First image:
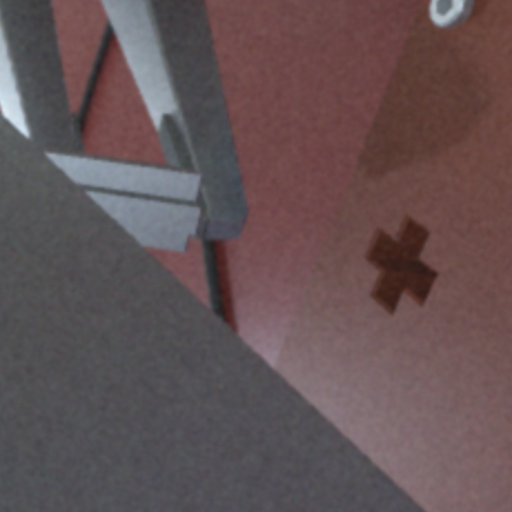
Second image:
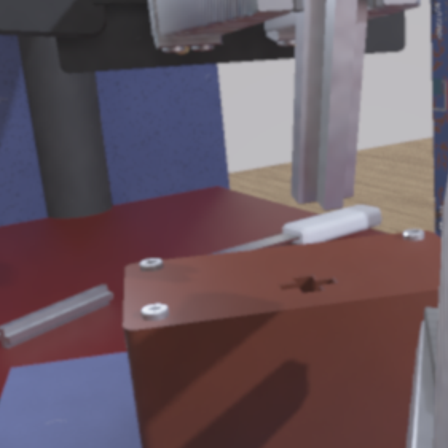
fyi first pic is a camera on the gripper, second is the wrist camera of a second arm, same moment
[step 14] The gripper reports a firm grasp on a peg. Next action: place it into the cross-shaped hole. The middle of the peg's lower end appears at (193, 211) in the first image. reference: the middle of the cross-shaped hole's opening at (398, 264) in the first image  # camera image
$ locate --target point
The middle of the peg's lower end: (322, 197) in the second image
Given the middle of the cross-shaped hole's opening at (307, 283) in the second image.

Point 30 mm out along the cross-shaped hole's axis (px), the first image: (152, 241)
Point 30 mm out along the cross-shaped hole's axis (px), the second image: (296, 126)
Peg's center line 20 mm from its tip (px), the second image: (328, 84)
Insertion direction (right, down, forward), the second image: [0.05, 0.95, 0.32]
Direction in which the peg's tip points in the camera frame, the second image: [-0.07, 0.84, 0.53]
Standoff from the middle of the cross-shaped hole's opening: 19.2 mm
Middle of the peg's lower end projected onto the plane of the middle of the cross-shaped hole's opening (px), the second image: (328, 302)
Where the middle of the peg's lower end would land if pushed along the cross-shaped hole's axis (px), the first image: (334, 224)
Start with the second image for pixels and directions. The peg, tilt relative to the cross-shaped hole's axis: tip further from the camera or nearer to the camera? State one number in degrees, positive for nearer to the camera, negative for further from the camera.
-14
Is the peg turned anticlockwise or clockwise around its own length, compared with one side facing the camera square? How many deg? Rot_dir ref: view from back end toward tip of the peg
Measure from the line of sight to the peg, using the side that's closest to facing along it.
23° anticlockwise
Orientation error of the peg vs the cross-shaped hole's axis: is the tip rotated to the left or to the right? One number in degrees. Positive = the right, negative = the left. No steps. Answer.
-6
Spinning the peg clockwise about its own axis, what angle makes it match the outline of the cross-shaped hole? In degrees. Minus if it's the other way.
+10
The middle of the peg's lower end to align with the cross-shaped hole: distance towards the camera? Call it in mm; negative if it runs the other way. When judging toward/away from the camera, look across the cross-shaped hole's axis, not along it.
-12.1
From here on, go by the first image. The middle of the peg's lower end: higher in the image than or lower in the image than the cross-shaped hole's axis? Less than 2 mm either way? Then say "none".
Higher
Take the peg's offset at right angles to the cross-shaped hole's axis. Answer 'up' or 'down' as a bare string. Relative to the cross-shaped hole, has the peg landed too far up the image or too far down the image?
up
